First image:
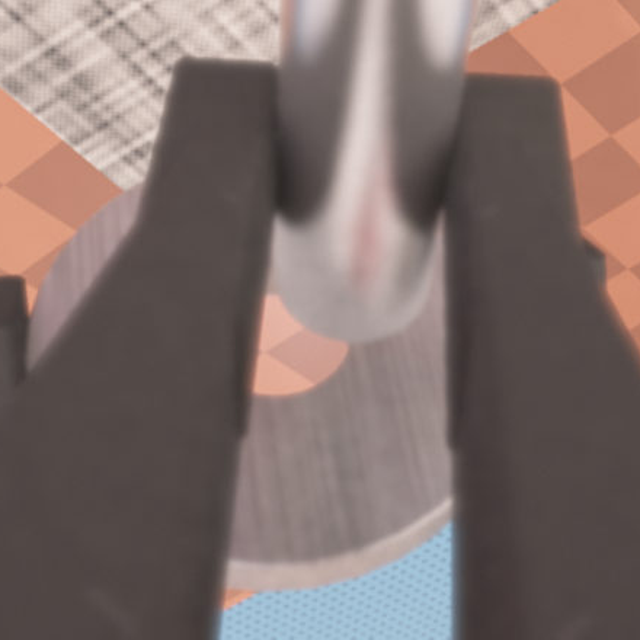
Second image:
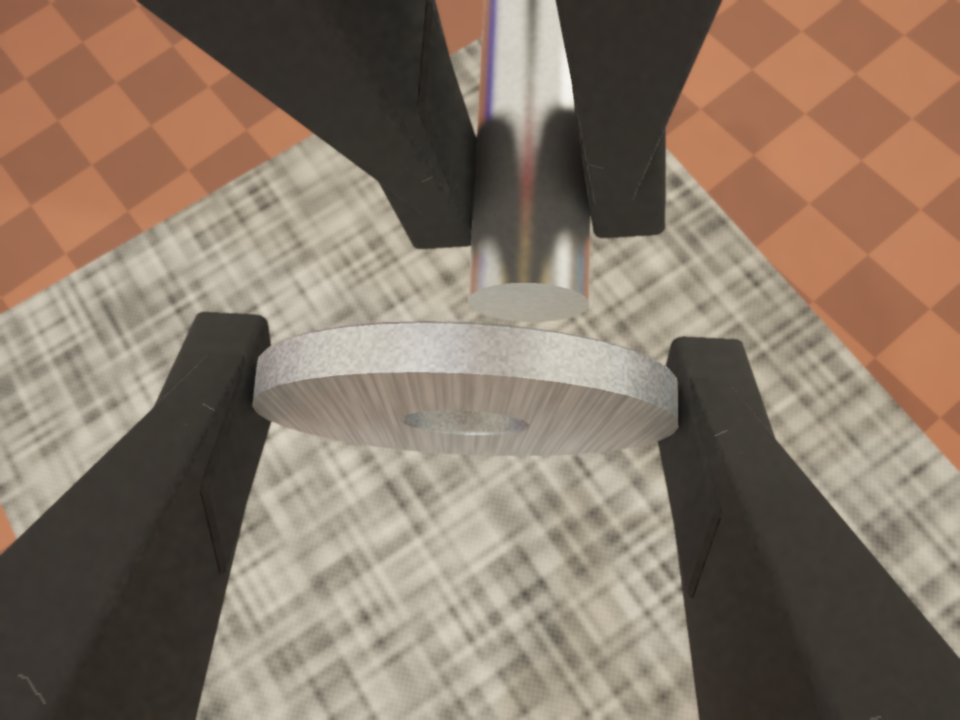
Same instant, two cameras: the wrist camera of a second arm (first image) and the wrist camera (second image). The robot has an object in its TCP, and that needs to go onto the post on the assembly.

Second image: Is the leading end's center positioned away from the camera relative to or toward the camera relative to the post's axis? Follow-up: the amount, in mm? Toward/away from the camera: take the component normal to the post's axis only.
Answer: Away, 1.6 mm
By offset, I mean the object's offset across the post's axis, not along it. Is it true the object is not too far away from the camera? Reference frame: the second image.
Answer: No
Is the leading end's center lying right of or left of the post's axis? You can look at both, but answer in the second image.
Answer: Left
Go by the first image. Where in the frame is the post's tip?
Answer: (352, 276)
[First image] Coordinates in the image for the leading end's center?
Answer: (275, 328)
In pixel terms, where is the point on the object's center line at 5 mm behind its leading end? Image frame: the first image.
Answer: (275, 356)
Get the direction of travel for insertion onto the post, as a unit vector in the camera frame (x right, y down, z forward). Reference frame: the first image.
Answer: [0.06, -0.70, -0.72]
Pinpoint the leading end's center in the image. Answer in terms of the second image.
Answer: (467, 382)
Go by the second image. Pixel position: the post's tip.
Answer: (528, 303)
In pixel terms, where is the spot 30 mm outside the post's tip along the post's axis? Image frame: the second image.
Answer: (520, 554)
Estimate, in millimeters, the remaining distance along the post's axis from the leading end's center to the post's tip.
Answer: 9.9 mm
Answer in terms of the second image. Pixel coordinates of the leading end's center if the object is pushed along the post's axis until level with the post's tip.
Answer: (471, 305)
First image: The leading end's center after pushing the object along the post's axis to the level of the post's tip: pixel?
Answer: (277, 269)
